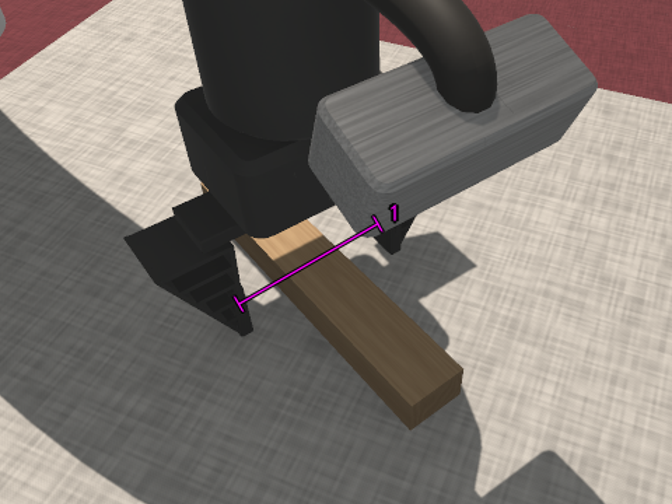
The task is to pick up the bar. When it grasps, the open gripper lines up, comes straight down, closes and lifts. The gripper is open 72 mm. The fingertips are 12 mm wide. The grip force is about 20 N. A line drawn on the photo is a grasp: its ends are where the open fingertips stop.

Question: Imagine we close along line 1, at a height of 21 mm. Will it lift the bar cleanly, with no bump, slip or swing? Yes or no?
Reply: No
